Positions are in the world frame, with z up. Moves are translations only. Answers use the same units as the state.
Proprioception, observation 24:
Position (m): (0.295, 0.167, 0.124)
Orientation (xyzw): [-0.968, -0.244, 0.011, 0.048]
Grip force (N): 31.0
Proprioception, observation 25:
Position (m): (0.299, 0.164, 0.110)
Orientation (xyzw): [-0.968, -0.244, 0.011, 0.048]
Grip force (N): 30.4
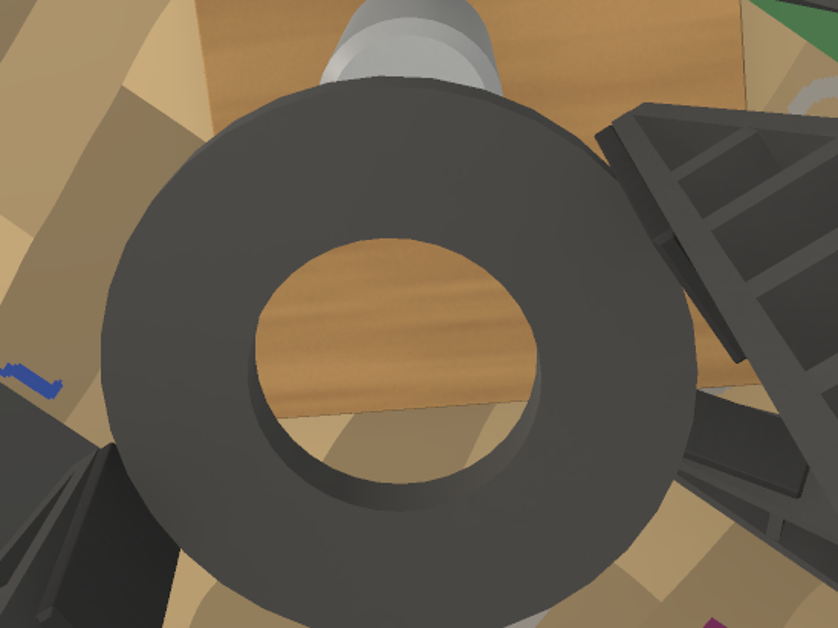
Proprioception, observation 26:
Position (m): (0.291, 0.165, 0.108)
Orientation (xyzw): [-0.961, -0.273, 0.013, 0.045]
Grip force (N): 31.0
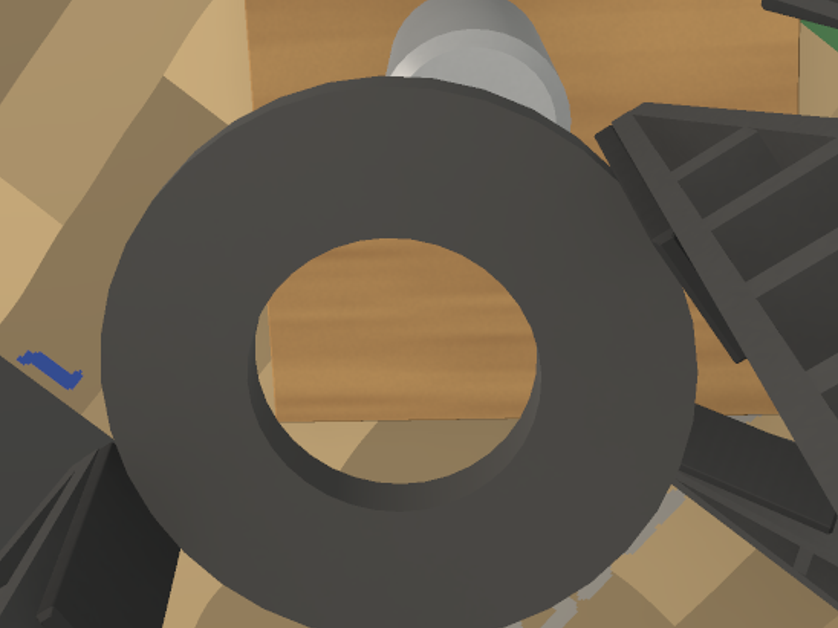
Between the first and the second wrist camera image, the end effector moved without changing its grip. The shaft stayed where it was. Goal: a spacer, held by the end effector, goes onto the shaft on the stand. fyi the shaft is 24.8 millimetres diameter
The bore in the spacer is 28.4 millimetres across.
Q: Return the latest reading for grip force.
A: 31.0 N
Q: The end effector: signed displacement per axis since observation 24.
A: (-0.004, -0.002, -0.016)
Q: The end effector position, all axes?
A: (0.291, 0.165, 0.108)
